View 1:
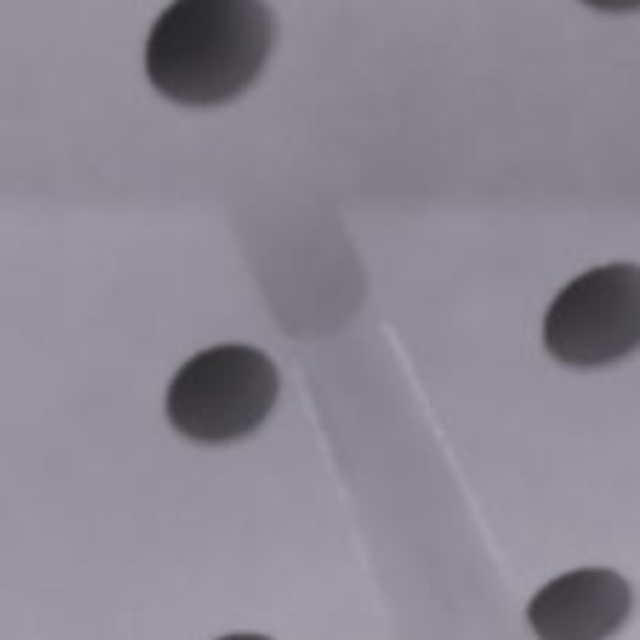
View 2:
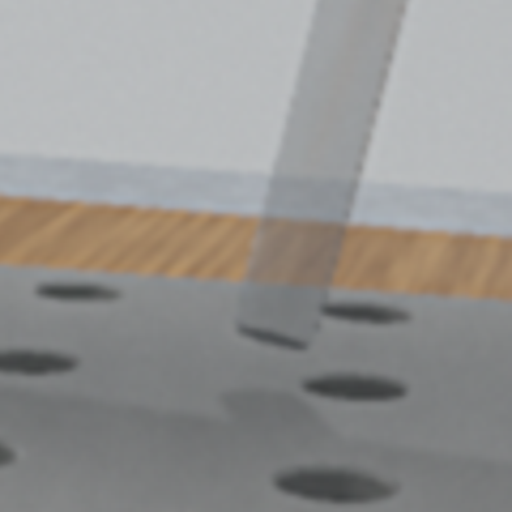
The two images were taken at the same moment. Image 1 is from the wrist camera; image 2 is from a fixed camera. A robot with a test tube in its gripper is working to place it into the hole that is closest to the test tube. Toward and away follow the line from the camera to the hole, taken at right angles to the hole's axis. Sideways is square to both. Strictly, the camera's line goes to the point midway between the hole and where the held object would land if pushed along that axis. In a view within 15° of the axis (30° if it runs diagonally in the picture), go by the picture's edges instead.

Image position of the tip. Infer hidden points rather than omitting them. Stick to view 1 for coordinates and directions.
(341,347)
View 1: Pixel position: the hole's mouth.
(224,395)
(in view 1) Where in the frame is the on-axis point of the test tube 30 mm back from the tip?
(435,574)
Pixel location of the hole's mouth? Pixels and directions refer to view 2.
(353,386)
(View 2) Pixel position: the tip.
(272,338)
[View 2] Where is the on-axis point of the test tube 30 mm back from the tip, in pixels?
(350,44)
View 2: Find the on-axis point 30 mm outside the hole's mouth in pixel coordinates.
(372,93)
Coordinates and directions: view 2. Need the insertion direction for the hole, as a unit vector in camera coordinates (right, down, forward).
[-0.03, 0.98, 0.21]
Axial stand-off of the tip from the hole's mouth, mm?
6 mm
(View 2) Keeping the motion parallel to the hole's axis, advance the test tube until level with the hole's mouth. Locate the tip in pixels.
(269,395)
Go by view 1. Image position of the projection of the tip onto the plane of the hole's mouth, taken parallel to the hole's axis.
(313,318)
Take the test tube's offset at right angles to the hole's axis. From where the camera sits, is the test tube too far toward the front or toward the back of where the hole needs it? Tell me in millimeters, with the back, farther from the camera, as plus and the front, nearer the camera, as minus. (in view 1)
-1 mm
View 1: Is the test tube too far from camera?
No
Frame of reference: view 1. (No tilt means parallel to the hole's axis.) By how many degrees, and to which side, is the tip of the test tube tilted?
12° to the right
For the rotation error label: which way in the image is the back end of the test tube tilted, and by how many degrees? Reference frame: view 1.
Left, 12°
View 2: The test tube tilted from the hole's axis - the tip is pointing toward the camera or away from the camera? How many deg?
Toward, 4°
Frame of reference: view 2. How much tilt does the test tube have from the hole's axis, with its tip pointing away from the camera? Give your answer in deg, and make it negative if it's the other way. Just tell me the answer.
-4
